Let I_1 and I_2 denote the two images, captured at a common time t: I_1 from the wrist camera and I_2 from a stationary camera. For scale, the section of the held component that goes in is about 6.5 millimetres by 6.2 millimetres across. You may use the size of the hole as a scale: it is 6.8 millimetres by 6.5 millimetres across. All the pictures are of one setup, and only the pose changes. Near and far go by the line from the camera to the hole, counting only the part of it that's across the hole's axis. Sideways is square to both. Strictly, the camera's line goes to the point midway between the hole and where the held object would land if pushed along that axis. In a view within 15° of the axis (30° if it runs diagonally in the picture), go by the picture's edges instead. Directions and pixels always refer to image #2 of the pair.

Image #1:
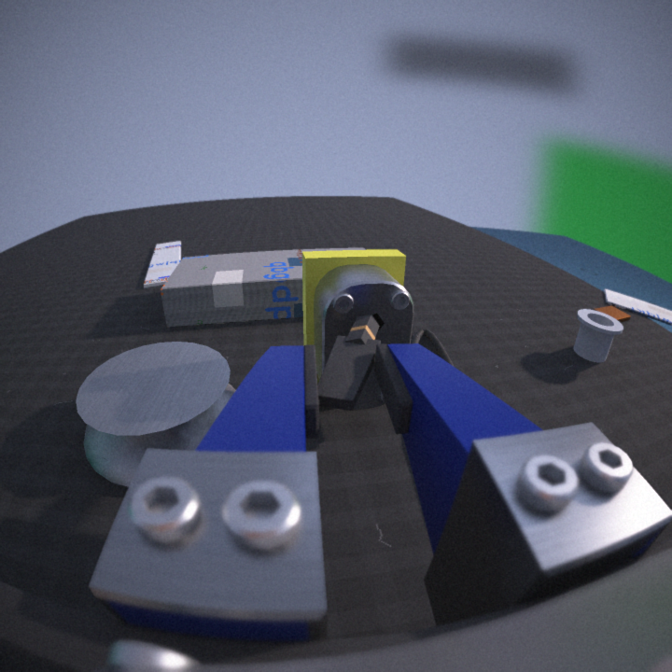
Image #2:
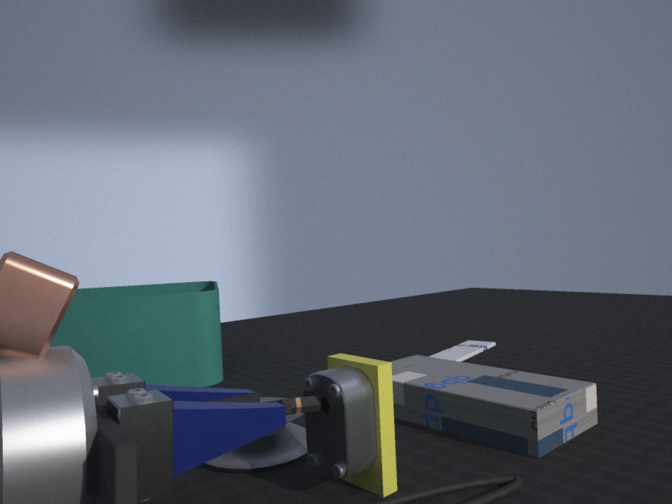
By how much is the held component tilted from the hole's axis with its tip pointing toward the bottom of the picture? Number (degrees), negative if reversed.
9
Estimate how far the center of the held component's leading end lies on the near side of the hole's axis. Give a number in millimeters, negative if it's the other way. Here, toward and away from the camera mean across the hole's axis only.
-1.3
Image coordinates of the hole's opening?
x=324, y=405
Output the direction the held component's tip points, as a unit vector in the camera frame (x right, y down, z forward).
[0.96, -0.04, 0.27]

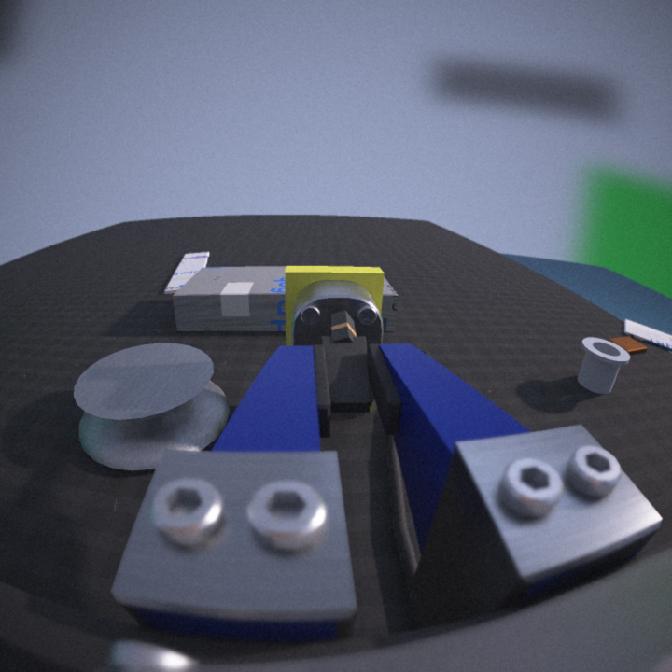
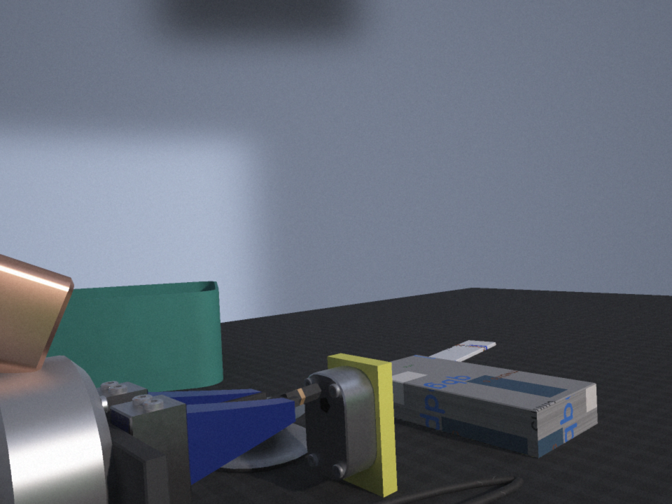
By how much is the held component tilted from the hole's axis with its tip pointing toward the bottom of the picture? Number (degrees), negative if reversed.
-4
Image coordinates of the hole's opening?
x=324, y=405
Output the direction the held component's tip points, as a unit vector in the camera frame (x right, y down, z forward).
[0.77, -0.13, 0.62]
